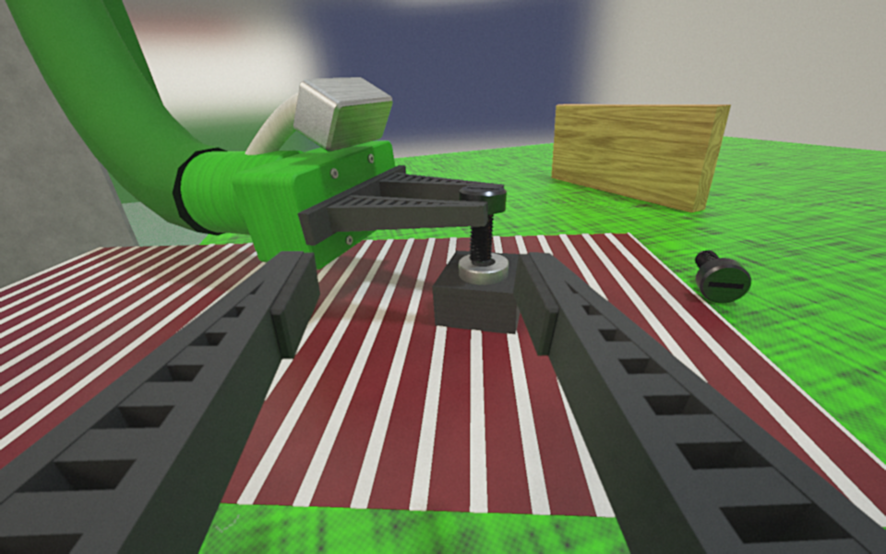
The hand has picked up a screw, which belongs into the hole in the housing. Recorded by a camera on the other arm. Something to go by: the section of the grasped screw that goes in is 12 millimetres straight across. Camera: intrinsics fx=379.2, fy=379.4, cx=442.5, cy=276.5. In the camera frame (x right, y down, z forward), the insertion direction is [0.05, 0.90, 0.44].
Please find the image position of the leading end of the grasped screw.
(480, 259)
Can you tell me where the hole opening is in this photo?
(483, 261)
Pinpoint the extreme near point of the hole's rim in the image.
(483, 266)
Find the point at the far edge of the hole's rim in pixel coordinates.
(483, 256)
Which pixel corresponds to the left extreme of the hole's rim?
(471, 261)
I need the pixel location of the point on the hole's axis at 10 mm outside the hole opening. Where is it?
(483, 243)
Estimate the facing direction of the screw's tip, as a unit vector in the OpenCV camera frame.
[0.00, 0.92, 0.38]
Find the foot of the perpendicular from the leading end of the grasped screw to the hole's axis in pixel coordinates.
(483, 259)
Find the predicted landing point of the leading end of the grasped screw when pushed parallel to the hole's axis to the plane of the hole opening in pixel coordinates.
(480, 262)
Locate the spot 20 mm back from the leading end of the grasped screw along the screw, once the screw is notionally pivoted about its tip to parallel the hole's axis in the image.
(479, 222)
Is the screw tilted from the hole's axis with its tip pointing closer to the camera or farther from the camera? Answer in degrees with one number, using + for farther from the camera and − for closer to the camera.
-3.8
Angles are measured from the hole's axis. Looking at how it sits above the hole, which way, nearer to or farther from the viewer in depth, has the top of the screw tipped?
Away from the viewer
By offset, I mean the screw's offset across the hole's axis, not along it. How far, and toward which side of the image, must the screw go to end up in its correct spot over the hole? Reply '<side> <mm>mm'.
right 1.5mm
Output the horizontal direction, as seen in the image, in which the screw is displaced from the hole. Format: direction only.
left
